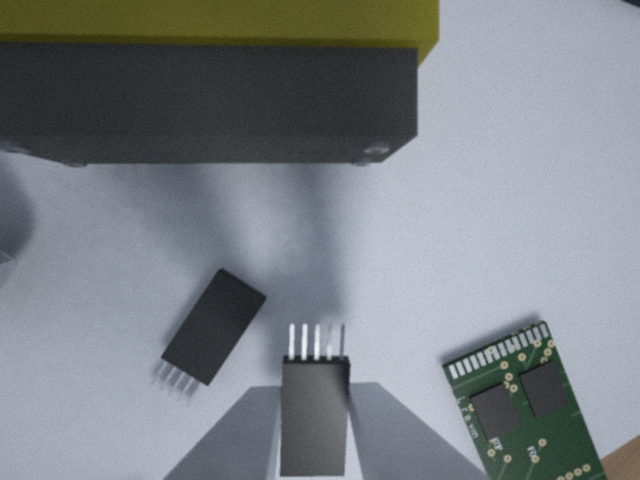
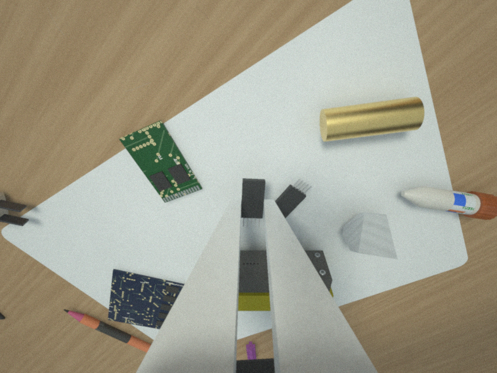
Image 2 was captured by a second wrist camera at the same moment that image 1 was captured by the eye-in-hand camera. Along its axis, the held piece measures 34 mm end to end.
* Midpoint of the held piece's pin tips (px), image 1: [317, 323]
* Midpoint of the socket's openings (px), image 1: [315, 152]
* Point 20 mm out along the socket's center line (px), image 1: [317, 256]
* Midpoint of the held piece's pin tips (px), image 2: [251, 226]
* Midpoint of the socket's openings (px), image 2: [250, 263]
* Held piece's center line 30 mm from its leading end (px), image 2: [253, 185]
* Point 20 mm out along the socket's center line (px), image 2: [251, 243]
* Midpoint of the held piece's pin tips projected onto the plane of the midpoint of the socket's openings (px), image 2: [250, 262]
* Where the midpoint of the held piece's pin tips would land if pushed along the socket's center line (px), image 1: [315, 153]
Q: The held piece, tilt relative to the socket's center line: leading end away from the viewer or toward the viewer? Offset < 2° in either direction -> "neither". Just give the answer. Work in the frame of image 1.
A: Toward
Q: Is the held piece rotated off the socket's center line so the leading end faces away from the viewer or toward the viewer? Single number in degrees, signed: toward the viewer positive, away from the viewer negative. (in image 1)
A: 6.5
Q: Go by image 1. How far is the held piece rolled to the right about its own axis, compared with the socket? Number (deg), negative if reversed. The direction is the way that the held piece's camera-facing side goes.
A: 0.0
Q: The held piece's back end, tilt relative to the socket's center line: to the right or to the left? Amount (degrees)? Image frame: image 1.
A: Left, 2.8°
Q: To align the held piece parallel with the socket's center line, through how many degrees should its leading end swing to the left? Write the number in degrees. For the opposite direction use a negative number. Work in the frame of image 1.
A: 2.8
